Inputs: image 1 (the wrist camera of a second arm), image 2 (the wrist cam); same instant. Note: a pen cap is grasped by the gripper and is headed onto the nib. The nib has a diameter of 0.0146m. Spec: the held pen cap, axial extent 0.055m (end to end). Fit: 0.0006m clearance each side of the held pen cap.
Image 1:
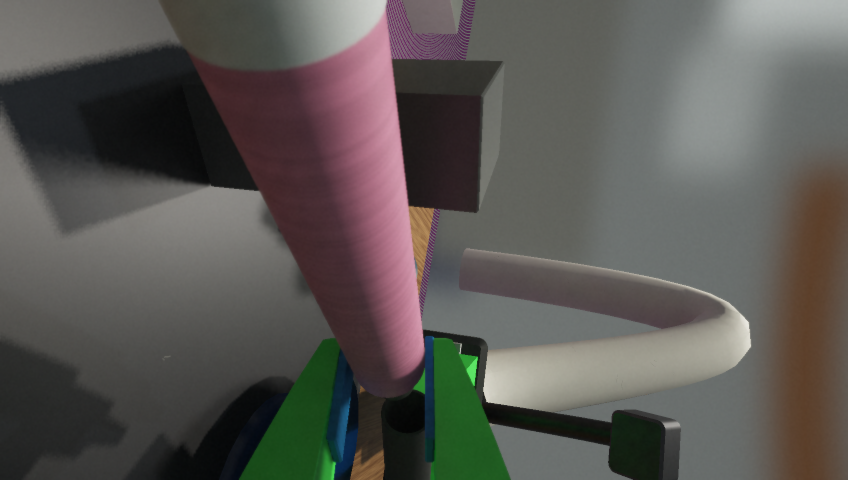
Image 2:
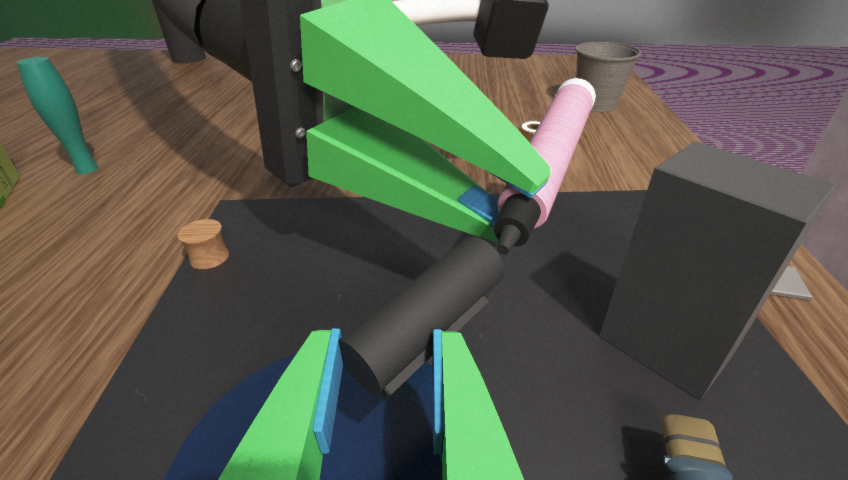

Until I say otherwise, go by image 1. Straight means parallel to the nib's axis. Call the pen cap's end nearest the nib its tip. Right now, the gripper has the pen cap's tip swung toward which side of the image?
Right
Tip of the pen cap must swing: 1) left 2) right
1
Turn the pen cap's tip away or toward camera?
toward
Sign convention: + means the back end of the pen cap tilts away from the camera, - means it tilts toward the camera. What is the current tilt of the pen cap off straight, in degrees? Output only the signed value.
-16
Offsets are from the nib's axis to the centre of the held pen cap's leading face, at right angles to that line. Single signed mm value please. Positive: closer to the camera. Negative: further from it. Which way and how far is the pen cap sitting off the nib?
5
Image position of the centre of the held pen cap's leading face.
(407, 411)
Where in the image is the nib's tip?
(397, 388)
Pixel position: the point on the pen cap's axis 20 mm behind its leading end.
(407, 442)
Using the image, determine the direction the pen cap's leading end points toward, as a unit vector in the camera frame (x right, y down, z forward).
[0.02, -0.79, -0.61]
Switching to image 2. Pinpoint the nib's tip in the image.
(502, 249)
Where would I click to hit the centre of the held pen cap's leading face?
(482, 260)
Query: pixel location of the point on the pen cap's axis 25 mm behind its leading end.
(432, 303)
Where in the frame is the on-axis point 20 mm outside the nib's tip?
(484, 288)
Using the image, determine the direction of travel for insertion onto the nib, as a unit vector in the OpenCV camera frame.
[0.41, -0.61, 0.67]
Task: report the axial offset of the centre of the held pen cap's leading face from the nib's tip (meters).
0.011 m
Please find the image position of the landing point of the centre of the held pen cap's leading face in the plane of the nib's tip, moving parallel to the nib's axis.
(493, 239)
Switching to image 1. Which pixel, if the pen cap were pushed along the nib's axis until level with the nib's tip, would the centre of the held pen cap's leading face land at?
(405, 402)
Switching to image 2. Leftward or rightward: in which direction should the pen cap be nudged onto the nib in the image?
Rightward
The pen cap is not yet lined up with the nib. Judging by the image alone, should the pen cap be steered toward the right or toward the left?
Toward the right
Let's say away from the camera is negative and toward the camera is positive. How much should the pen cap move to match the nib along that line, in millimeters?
-2 mm
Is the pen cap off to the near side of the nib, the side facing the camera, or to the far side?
near
